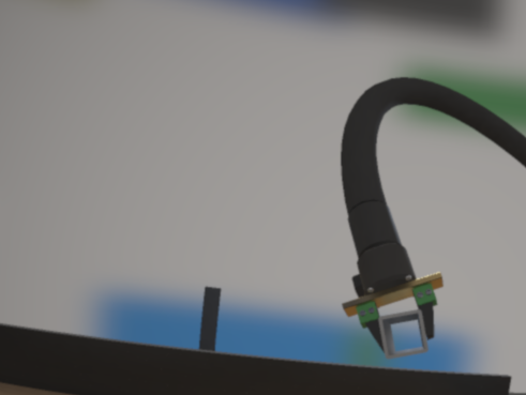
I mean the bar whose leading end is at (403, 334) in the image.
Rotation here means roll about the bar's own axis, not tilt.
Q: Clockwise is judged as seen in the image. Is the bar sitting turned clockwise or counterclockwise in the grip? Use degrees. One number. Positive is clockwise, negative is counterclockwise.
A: 8

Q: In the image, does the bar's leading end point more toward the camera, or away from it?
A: toward

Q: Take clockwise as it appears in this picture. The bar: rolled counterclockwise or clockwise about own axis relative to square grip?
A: clockwise

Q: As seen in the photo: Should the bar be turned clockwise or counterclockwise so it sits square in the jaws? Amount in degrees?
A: 8 deg counterclockwise
